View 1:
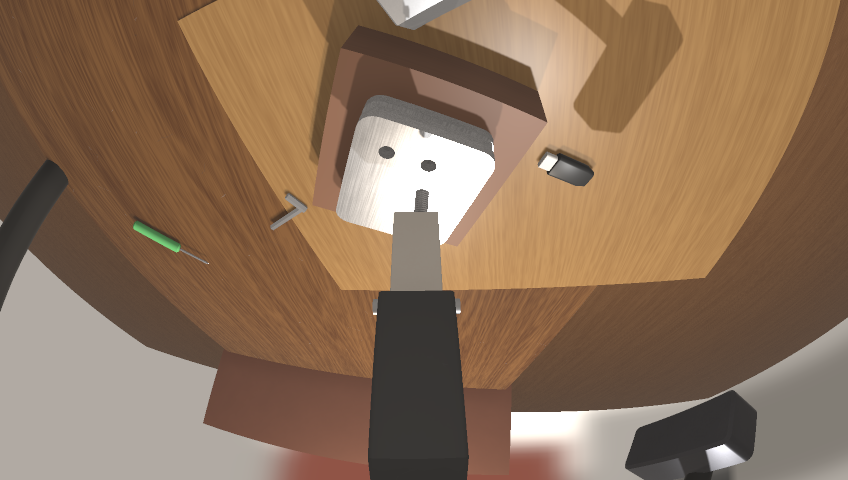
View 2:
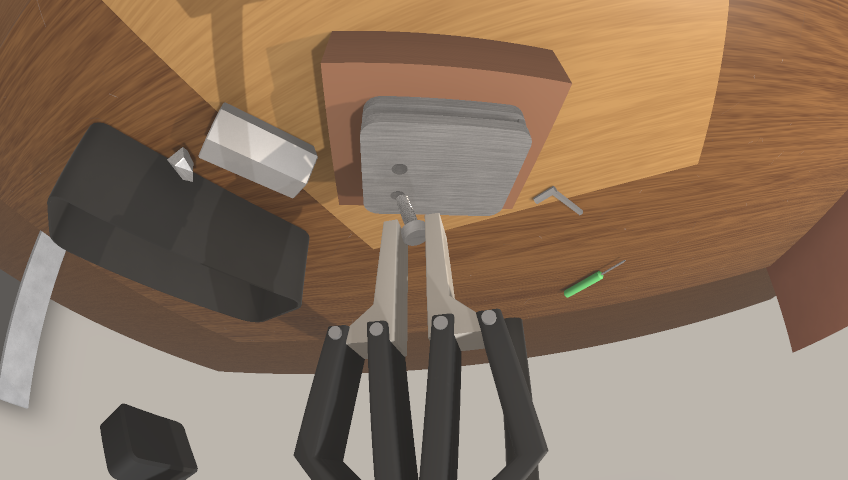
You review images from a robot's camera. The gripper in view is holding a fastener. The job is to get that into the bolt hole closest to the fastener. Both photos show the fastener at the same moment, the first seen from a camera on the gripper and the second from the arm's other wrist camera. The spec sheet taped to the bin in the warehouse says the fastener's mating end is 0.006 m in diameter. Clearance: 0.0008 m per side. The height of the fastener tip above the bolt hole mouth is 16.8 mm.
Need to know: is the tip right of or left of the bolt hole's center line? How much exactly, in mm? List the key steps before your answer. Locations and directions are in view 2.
Tip at [401, 198], bolt hole at [399, 169]
Gap along the axis ≈ 16.8 mm
Pushed straight in, it lands at [401, 170]
Its miss has a component of 2.0 px right
Scale that way ≈ 2.13 px/mm
Offset = 2.0 / 2.13 = 0.9 mm
Answer: right, 0.9 mm

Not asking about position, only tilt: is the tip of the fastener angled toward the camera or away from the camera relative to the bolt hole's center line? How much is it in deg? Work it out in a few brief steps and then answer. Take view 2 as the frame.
Tip at [401, 198]
20 mm back along its center line: [415, 233]
If it were straight, that would be at [402, 237]
The difference has a component of 2.4 px toward the camera
At about 1.27 px/mm, that's 2.4 / 1.27 = 1.9 mm
Its tail end leans asin(1.9 / 20) = 5° that way, so its tip points away from the camera
Answer: away, 5 deg

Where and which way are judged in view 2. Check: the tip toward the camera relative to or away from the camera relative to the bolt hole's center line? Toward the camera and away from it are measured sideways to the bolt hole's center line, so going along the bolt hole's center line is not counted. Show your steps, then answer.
View 2: tip at [401, 198], bolt hole at [399, 169]
View 1: tip at [422, 192], bolt hole at [428, 165]
Let g be the gap along the axis, d the offset away from view 2's camera, and s the offset to the right in view 2
s ≈ 1.0 mm
In view 2 it looks 13.1 mm out along the axis: 0.74 g + 0.67 d = 13.1
In view 1 it looks -1.1 mm across the axis (right is positive): -0.98 d - 0.19 s = -1.1
Solving: g = 16.9 mm, d = 0.9 mm
Answer: away

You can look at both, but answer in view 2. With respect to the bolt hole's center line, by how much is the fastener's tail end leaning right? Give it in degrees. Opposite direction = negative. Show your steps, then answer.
Tip at [401, 198]
20 mm back along its center line: [415, 233]
If it were straight, that would be at [402, 237]
The difference has a component of 13.1 px right
At about 2.44 px/mm, that's 13.1 / 2.44 = 5.4 mm
Its tail end leans asin(5.4 / 20) = 16° that way, so its tip points left
Answer: 16

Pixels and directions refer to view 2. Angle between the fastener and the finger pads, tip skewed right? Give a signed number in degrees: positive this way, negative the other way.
-16

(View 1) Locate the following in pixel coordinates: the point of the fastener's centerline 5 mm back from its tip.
[421, 202]

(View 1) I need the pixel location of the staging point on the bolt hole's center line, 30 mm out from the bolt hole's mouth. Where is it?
[422, 214]

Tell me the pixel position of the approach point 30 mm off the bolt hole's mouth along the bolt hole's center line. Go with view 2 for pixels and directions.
[399, 222]

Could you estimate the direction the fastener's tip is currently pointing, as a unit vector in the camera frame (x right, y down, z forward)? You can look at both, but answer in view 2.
[-0.31, -0.77, 0.55]

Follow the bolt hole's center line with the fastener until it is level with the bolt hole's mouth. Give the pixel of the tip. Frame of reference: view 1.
[426, 166]
